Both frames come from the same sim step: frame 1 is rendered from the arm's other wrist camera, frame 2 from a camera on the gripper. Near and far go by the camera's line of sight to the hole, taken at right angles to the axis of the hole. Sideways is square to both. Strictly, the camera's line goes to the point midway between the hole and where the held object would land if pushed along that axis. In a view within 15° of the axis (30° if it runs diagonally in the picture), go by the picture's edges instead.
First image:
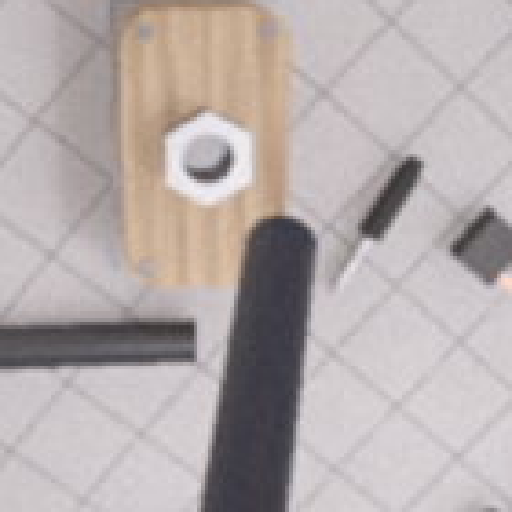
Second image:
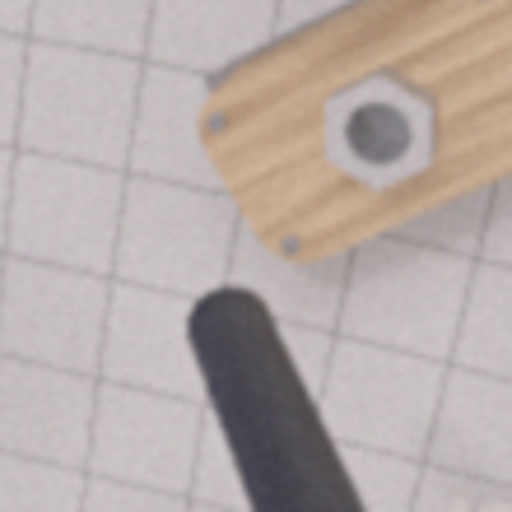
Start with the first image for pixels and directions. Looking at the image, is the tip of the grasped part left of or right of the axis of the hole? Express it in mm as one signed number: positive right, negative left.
2.3
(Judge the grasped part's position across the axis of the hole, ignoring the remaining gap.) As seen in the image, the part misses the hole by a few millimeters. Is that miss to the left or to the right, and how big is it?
To the right, 2.3 mm
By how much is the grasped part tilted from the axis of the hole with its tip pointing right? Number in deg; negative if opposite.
13
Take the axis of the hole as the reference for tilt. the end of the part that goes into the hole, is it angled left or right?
right
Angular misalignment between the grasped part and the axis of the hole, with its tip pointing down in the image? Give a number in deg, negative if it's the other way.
-20
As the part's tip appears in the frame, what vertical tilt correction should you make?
Tip tilted down
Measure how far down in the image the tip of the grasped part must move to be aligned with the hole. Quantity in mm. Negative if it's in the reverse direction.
5.0
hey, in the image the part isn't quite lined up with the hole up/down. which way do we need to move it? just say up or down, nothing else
down
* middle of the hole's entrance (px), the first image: (208, 159)
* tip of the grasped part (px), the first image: (281, 243)
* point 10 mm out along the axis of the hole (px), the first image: (213, 168)
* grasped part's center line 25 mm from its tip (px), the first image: (268, 338)
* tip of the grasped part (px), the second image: (228, 325)
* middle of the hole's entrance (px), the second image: (378, 133)
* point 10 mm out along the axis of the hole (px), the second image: (368, 149)
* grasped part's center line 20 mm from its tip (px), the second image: (255, 388)
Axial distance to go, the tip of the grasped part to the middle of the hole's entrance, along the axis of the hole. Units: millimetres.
Hard to tell from this far: probably 79 to 111 mm. A closer look would settle it.
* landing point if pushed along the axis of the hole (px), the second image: (349, 134)
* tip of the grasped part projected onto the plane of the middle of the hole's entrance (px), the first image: (217, 138)
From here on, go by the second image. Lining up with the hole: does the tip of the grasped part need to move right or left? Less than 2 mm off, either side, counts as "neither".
right
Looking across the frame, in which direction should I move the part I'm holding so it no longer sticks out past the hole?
To the right.
